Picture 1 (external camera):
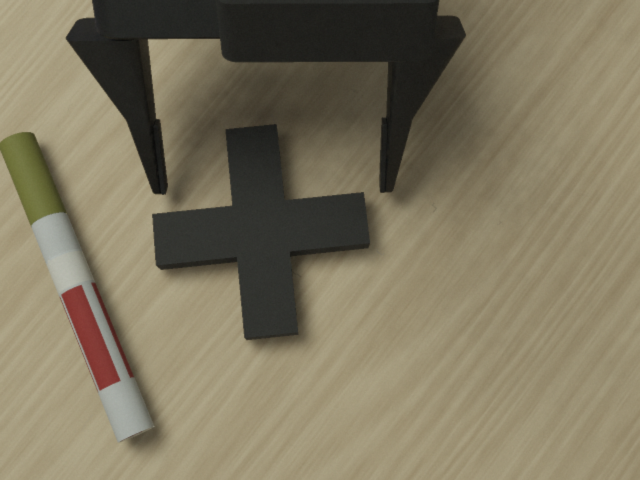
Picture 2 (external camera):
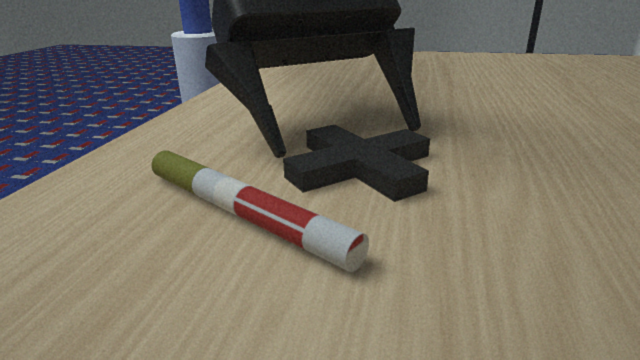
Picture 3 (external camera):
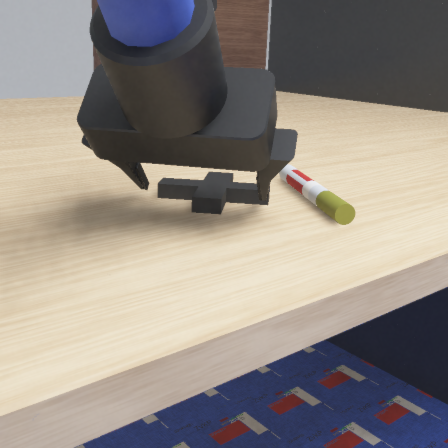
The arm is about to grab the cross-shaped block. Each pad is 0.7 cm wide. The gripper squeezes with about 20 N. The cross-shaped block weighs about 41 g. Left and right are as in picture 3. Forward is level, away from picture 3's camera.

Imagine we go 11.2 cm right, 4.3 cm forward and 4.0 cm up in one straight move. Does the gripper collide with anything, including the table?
Yes
